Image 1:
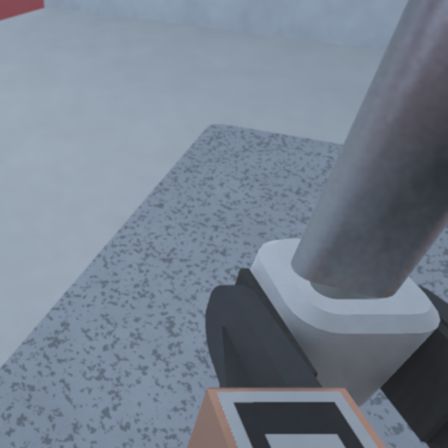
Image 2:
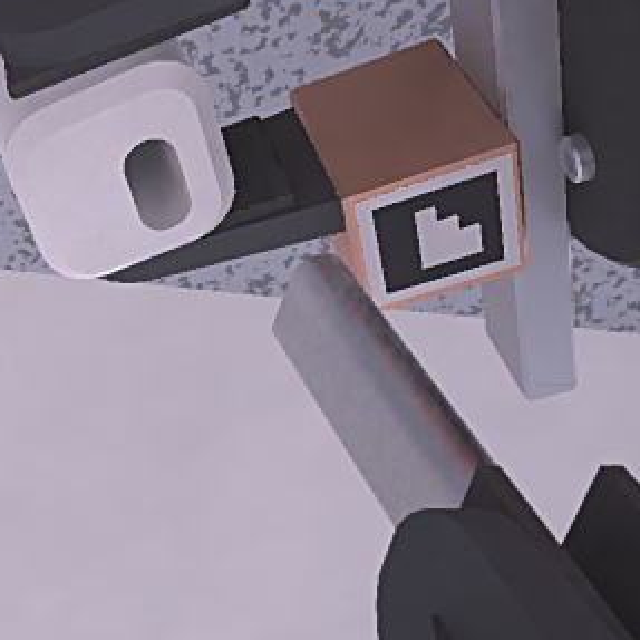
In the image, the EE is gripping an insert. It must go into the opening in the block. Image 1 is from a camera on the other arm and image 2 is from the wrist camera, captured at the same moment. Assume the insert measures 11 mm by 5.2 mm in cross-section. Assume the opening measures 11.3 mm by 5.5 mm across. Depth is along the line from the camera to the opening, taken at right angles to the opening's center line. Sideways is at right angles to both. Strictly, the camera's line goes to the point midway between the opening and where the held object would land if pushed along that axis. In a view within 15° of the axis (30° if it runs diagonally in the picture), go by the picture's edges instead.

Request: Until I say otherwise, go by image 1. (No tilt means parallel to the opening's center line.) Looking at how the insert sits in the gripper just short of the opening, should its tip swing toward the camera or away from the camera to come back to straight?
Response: Its tip should swing 6° toward the camera.
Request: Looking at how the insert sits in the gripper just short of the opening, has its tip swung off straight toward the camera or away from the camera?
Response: Its tip has swung 6° away from the camera.
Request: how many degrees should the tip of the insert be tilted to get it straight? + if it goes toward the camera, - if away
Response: +6°
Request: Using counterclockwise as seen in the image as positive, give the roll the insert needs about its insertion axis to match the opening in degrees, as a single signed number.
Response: 27
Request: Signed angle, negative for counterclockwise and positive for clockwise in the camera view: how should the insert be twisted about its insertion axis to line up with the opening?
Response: -27°
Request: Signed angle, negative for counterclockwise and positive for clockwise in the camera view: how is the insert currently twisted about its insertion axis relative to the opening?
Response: 27°
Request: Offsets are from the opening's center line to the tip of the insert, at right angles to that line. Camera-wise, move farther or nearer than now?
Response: Farther
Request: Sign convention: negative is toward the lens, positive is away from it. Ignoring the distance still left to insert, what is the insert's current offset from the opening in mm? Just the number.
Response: -14.3
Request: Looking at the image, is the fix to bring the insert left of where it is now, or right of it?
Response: The fix is to bring it right.
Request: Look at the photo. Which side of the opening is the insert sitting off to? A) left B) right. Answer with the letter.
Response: A
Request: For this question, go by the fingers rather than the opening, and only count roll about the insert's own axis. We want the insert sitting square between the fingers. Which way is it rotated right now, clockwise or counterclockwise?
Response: Right now it's rotated clockwise, by 2°.
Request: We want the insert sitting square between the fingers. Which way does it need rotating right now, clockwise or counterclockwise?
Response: It needs rotating counterclockwise, by 2°.
